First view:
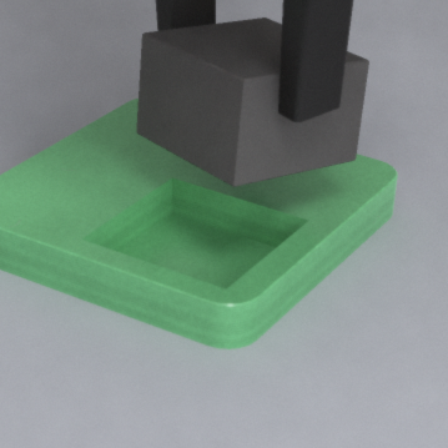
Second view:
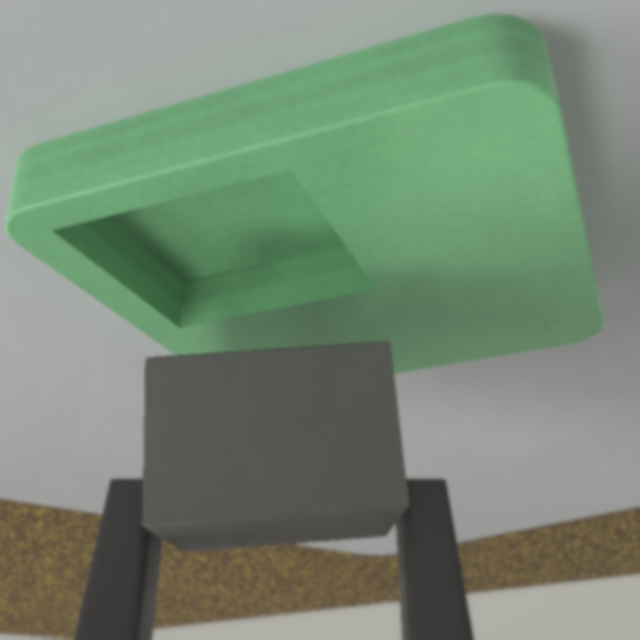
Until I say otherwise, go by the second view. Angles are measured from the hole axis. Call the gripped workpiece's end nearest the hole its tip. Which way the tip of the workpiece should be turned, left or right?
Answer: It should be turned to the right.

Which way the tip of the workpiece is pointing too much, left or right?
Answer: It points too much to the left.

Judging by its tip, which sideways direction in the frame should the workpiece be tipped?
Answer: Right

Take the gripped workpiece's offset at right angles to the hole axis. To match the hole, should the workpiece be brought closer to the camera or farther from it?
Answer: Closer

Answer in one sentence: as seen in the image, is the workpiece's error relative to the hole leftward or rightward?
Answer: Its error is rightward.

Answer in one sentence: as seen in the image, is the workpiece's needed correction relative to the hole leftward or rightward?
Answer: Its needed correction is leftward.

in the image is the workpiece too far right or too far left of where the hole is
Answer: too far right

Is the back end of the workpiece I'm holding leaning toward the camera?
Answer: No.

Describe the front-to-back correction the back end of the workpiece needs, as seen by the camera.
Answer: Leaning toward the camera
